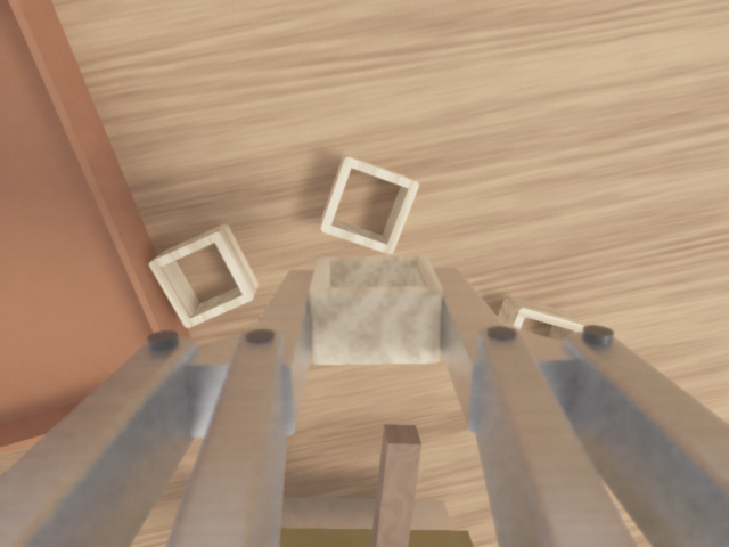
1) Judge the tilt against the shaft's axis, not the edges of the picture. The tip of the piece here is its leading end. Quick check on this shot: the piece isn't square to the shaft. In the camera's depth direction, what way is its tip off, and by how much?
Away from the camera, 1.7°

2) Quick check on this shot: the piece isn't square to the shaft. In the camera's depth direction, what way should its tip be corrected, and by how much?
Toward the camera, 1.7°

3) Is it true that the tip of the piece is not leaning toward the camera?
Yes

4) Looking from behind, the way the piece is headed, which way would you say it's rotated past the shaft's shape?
Clockwise.

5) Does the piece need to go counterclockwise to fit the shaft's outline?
Yes

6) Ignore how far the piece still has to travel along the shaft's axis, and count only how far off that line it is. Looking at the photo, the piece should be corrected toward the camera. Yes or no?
No

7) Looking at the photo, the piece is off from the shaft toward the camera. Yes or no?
Yes

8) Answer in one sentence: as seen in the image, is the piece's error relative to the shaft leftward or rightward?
Its error is leftward.

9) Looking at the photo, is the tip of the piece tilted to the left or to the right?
To the right.

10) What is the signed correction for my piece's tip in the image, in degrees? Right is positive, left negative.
-5.4°
